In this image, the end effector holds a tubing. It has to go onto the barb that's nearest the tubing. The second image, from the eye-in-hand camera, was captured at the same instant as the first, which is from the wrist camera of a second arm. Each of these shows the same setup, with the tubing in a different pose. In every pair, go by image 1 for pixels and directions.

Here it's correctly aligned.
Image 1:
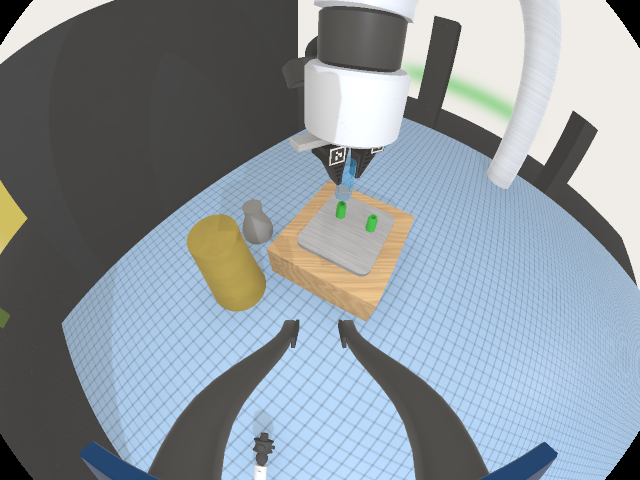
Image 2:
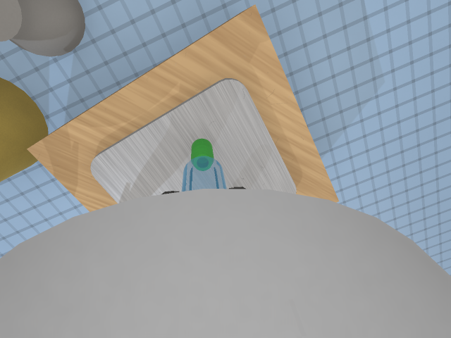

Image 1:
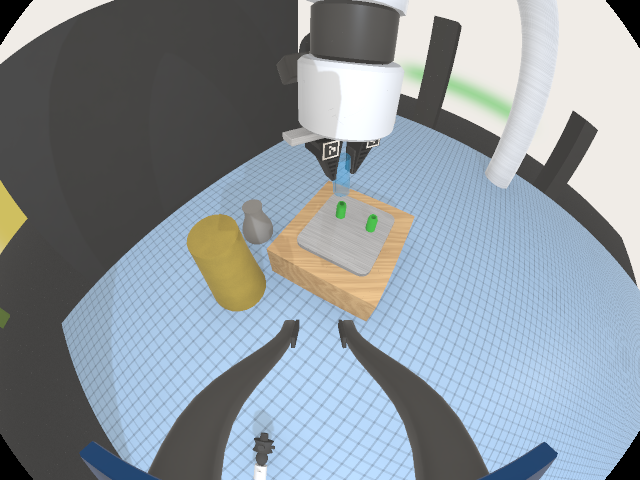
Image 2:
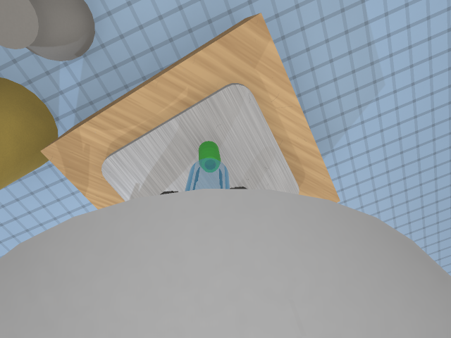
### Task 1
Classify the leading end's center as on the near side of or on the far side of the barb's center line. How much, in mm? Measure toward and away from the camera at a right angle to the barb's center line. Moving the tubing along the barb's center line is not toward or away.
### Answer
0.8 mm to the far side
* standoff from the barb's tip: 15.9 mm

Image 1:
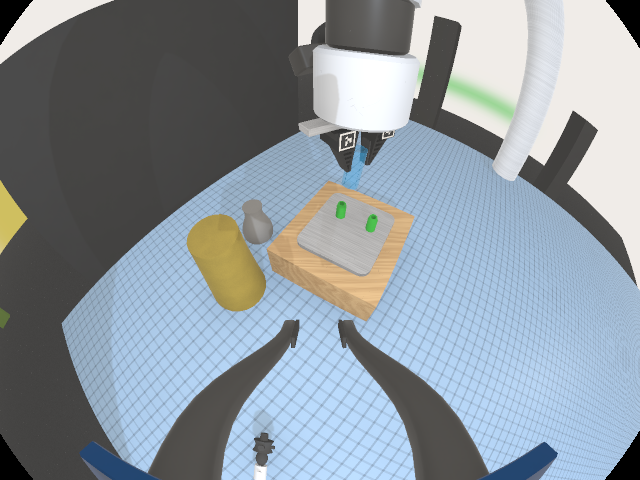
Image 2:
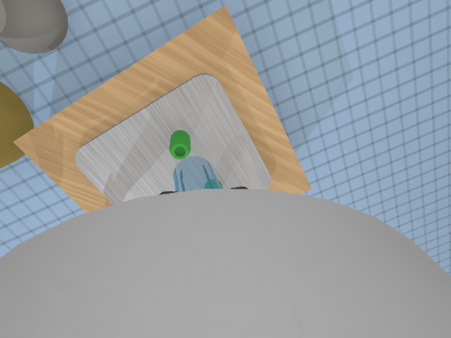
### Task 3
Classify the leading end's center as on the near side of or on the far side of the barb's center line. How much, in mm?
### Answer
3.5 mm to the far side
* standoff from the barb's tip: 24.4 mm
